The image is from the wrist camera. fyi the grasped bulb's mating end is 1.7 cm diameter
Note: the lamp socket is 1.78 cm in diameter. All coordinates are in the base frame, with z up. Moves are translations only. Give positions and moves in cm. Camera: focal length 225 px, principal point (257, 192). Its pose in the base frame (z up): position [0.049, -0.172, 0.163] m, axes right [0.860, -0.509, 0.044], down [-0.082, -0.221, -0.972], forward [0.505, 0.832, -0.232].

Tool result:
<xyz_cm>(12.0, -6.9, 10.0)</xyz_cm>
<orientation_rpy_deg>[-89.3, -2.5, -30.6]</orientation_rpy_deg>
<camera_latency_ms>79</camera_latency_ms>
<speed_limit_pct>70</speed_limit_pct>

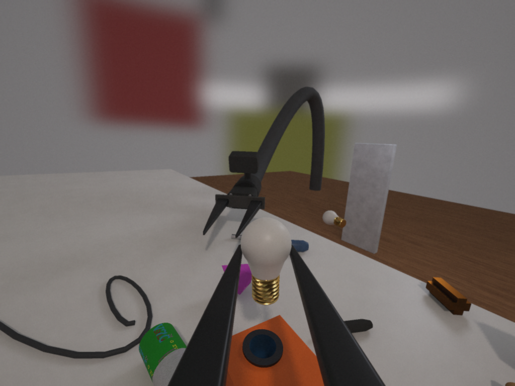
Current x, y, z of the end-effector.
(12.0, -6.9, 10.0)

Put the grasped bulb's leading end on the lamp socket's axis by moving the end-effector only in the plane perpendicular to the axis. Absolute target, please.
(12.1, -6.8, 10.0)
